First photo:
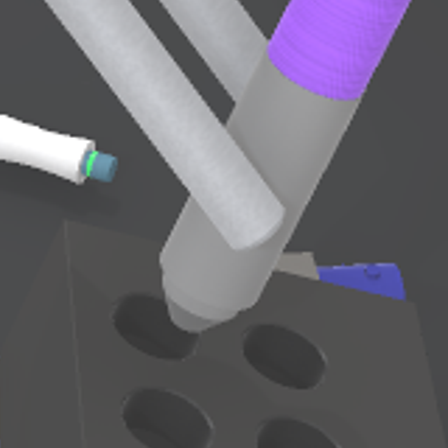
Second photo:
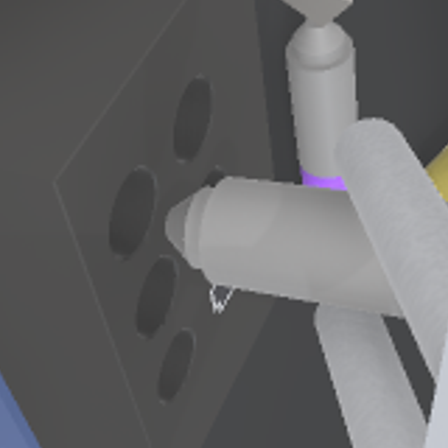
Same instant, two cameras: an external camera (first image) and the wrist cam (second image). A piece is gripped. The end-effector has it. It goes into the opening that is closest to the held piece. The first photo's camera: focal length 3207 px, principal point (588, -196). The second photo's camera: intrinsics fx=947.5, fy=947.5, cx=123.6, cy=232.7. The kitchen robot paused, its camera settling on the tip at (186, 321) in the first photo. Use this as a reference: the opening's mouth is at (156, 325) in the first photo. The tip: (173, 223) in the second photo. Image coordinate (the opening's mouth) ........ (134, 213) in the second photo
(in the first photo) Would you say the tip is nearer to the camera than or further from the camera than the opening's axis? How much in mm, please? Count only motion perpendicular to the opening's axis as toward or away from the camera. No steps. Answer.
2.5 mm nearer

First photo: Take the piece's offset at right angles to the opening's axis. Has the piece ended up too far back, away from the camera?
No

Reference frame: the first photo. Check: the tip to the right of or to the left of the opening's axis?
Right

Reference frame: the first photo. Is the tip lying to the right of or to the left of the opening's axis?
Right

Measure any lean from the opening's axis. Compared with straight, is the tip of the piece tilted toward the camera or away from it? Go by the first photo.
The tip is tilted 7° toward the camera.

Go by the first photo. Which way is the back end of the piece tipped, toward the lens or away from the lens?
Away from the lens

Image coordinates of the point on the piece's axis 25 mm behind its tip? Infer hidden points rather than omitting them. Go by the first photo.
(246, 204)

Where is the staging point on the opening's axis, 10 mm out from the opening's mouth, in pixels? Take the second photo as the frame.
(186, 227)

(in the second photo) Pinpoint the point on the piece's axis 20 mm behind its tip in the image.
(281, 239)

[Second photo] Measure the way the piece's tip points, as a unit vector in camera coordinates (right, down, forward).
[-0.86, -0.13, 0.50]

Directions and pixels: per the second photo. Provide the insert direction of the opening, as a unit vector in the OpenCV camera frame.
[-0.86, -0.25, 0.44]

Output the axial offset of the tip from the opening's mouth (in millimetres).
5.4

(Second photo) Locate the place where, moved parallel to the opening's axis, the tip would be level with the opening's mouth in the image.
(146, 216)

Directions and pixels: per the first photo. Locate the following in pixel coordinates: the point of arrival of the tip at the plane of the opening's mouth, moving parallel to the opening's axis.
(174, 344)
